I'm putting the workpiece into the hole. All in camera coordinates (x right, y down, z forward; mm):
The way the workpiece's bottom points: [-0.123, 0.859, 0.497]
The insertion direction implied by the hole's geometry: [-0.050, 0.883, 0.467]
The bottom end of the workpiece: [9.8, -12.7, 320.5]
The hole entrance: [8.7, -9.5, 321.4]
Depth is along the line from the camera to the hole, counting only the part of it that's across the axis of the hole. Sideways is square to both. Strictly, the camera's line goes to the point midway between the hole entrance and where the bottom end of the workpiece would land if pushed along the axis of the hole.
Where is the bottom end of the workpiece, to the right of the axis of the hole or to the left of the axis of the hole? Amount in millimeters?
right, 1 mm
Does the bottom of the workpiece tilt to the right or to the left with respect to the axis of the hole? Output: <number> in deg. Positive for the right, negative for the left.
-4.4
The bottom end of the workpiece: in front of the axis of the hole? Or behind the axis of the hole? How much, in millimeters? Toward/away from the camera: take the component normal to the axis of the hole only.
behind, 1 mm
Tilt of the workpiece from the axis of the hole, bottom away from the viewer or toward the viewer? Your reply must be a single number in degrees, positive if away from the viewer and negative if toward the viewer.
2.0
